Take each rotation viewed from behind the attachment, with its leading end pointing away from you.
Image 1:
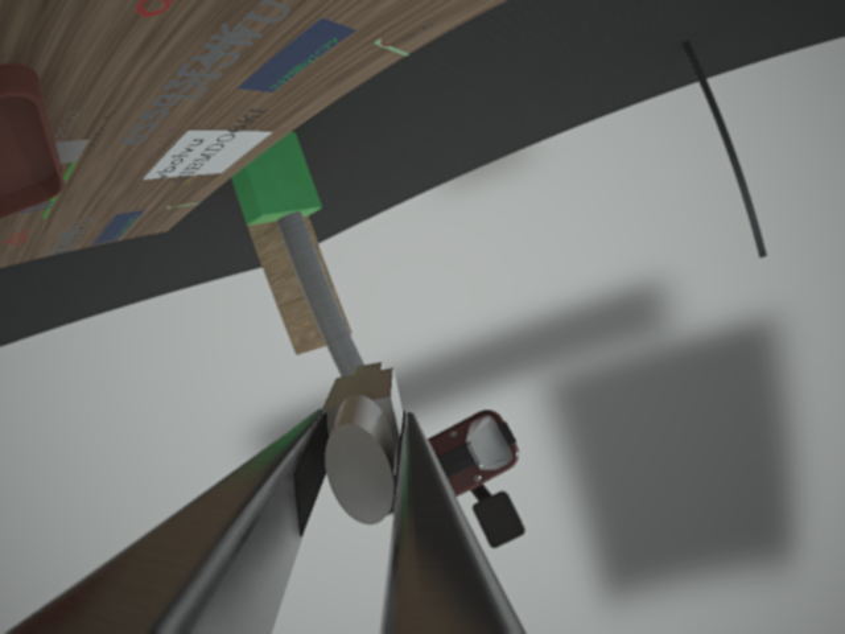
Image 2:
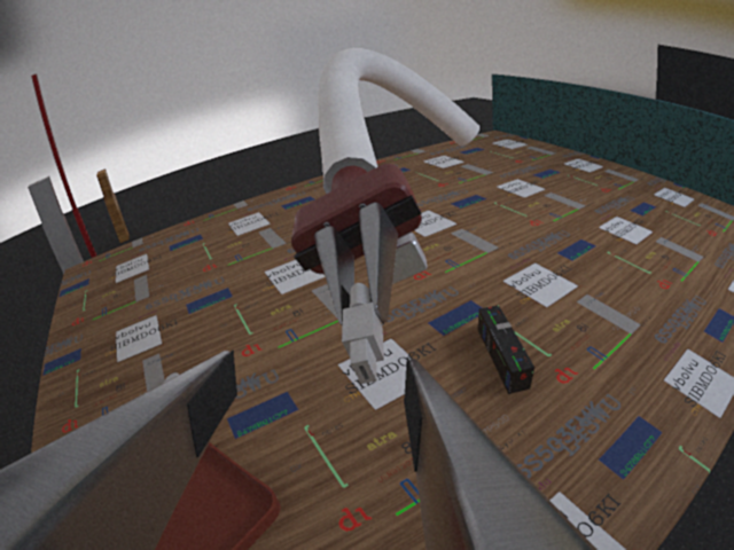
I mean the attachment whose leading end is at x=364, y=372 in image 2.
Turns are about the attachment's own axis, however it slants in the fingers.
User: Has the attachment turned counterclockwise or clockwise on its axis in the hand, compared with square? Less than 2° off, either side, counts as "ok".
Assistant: Counterclockwise
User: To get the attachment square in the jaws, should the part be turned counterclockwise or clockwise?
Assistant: Clockwise
